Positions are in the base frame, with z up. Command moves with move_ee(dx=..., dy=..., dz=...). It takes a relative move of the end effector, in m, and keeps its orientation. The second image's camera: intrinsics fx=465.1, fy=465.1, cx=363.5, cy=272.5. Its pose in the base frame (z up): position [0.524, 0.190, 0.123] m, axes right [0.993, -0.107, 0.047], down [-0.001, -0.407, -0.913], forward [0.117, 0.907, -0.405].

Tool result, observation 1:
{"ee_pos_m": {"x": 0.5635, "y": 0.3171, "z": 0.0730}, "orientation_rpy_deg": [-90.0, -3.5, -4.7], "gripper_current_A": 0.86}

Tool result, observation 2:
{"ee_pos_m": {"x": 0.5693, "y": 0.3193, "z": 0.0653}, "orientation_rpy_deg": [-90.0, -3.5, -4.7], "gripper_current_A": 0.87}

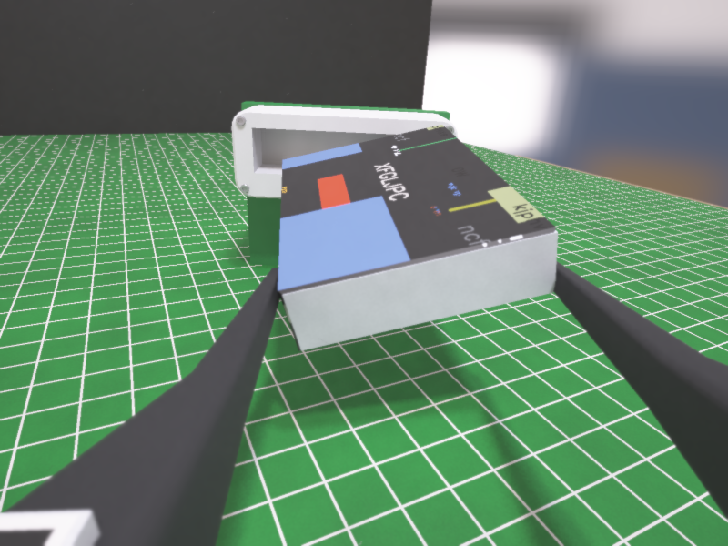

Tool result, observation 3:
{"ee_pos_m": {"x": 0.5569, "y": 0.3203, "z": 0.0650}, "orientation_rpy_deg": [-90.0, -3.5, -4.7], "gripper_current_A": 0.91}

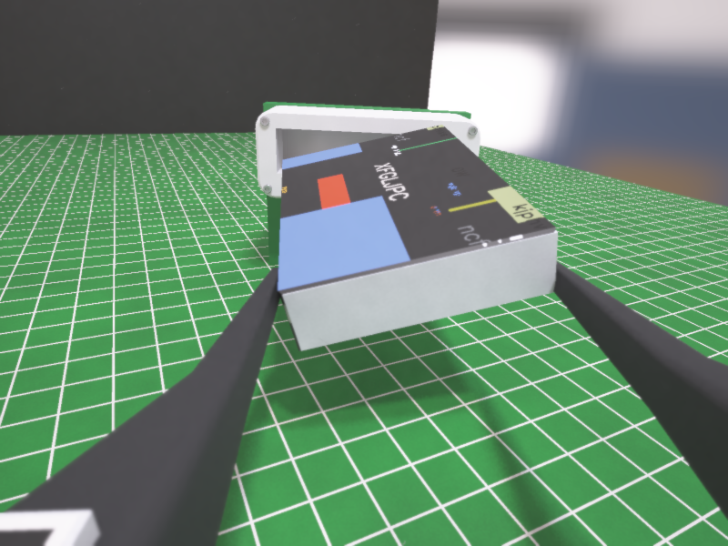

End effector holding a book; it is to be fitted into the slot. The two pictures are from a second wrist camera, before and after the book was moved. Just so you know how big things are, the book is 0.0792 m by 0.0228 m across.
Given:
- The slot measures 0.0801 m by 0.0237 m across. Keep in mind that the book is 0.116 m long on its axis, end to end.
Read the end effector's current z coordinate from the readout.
0.0650 m
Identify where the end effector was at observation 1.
{"x": 0.5635, "y": 0.3171, "z": 0.0730}
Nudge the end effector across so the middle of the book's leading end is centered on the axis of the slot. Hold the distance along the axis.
move_ee(dx=-0.0077, dy=0.0006, dz=0.0005)
